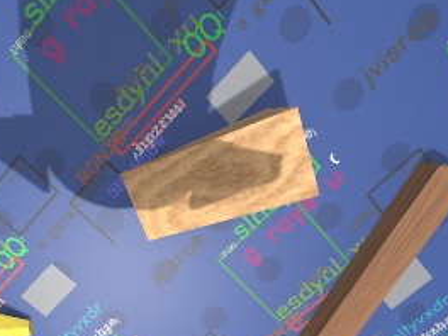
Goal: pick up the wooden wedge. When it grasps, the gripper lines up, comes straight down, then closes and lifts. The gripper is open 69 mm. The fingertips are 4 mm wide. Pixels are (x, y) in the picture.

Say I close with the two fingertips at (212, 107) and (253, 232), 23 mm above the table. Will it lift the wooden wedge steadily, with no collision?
Yes.
